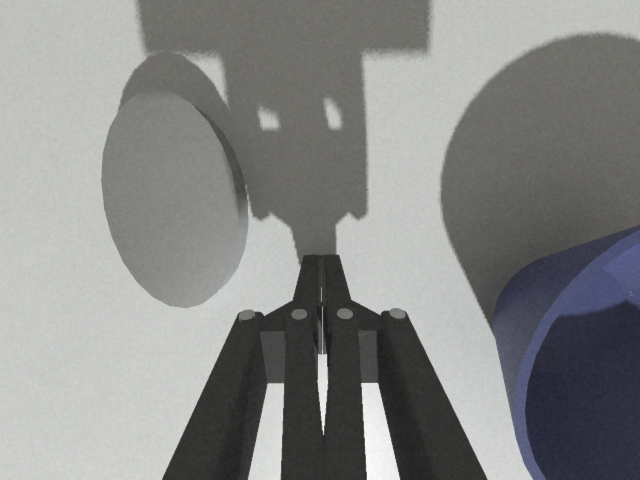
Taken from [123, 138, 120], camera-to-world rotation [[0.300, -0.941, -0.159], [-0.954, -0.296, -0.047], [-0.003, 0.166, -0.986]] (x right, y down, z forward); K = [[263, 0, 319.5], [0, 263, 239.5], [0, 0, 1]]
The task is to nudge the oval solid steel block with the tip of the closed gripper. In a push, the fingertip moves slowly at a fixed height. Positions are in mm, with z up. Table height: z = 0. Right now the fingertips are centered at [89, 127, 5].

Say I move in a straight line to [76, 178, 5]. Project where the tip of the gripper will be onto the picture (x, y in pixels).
[205, 269]

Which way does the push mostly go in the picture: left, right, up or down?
left

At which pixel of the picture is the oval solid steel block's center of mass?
[180, 205]

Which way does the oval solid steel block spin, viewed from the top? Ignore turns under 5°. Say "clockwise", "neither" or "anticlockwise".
clockwise
